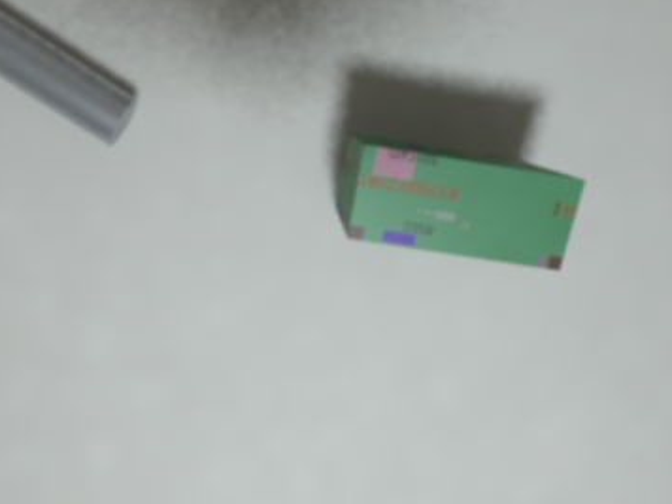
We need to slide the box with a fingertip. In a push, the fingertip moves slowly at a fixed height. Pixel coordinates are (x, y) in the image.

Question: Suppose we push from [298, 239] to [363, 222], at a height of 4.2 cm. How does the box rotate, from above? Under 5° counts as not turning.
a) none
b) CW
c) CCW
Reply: a

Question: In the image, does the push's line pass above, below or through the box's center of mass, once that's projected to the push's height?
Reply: Through it

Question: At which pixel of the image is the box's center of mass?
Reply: [443, 194]
